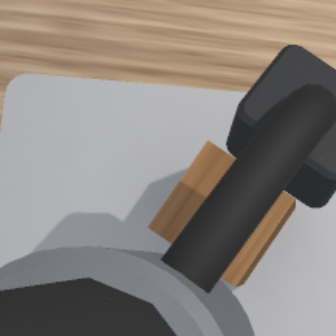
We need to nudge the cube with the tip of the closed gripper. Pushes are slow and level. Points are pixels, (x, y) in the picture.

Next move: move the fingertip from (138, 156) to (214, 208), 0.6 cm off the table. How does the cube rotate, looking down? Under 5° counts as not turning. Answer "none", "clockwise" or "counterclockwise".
none
